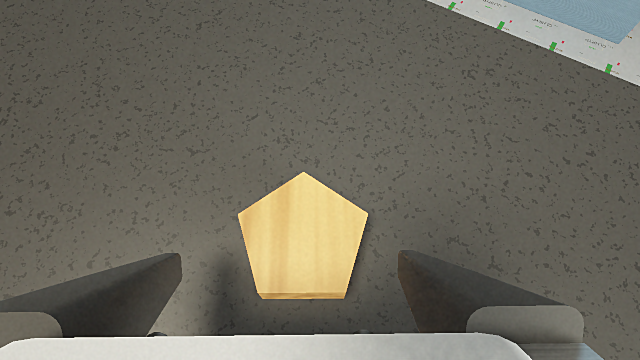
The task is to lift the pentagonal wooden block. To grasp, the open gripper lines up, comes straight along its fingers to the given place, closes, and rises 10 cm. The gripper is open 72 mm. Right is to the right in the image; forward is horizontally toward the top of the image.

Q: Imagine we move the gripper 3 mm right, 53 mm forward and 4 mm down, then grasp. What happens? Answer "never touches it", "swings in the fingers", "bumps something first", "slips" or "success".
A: never touches it

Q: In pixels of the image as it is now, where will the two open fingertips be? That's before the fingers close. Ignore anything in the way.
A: (214, 138) and (393, 136)

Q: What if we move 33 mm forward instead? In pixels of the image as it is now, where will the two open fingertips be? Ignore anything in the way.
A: (195, 178) and (390, 176)

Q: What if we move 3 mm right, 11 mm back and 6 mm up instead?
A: (179, 297) and (413, 294)

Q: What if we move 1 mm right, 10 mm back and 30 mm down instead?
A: (204, 308) and (388, 306)

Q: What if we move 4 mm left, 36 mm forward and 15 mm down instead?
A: (198, 187) and (374, 185)

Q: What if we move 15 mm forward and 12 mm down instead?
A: (197, 234) and (388, 232)
